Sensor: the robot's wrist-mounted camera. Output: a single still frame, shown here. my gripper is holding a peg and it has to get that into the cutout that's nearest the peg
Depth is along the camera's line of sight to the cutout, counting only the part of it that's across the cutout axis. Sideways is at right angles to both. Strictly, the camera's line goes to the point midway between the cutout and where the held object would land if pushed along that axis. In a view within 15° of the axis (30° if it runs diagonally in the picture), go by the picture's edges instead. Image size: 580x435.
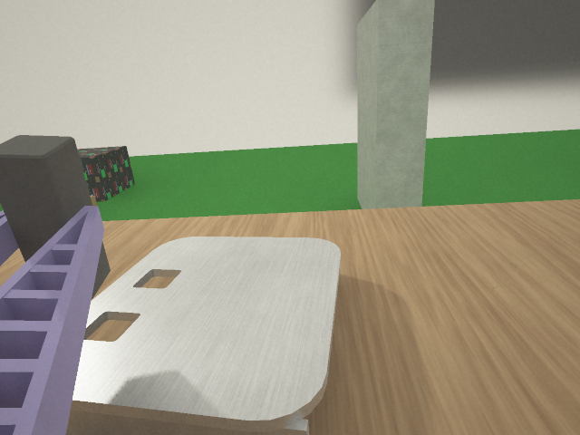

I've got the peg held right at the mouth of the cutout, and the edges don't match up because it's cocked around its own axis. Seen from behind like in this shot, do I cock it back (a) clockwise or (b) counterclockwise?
a
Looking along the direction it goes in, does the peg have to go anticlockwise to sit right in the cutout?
No
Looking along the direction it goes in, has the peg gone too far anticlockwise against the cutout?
Yes
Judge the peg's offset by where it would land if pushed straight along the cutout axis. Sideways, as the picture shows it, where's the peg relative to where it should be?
Too far left
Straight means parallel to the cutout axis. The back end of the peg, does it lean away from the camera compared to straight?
No
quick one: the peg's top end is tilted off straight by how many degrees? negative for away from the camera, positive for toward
+12°
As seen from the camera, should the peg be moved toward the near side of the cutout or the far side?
far
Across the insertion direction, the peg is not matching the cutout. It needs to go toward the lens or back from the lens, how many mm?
Back from the lens, 3.2 mm.
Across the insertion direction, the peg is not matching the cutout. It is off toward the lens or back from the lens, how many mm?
Toward the lens, 3.2 mm.
